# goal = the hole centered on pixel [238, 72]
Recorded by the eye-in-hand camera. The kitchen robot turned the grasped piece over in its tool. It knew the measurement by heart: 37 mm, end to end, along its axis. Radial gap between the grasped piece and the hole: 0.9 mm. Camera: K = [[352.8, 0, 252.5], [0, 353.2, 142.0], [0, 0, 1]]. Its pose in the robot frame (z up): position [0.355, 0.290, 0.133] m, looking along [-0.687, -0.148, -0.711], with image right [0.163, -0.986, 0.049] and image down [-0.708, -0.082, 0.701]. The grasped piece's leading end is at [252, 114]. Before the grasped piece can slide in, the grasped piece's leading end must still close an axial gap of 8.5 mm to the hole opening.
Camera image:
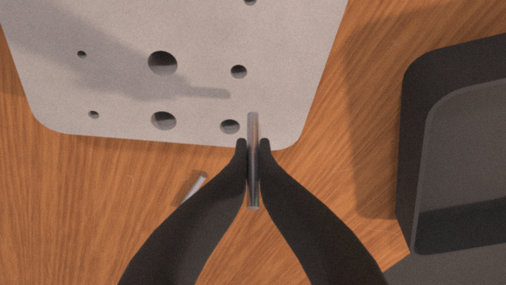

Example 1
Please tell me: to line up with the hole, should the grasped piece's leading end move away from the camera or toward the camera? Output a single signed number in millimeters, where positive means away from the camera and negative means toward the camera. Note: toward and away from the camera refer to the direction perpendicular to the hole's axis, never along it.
-14
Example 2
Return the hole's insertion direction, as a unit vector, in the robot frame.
[0.00, 0.00, -1.00]
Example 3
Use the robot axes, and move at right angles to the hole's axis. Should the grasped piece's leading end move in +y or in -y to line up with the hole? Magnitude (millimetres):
+y, 7 mm
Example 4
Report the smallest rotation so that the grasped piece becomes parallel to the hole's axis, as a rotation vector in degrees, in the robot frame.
[0, 19, 0]
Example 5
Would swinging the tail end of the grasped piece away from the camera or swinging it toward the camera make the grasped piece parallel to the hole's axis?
toward
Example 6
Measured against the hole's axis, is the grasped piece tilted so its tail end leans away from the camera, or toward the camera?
away
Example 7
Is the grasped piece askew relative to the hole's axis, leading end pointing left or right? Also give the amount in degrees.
right, 3°
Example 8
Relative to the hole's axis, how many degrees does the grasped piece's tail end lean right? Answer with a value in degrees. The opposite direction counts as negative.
-3
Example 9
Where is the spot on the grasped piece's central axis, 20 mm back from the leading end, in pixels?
[252, 161]
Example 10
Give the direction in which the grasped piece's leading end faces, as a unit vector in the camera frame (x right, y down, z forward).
[0.00, -0.89, 0.45]
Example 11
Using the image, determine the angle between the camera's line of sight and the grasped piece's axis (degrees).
59°
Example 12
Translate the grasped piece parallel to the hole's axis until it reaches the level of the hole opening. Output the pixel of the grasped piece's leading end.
[251, 101]
